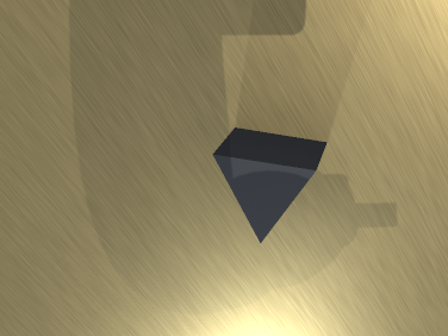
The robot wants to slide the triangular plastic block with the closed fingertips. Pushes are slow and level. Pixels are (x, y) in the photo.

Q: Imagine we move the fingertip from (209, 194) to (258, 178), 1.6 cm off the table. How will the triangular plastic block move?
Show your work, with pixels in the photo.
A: In the photo, it goes mostly right.
The center of mass is at (272, 175).
The push's line passes through the center of mass.
Pushing right, through the center of mass, slides it with almost no turn.
Answer: It slides along with almost no turn.
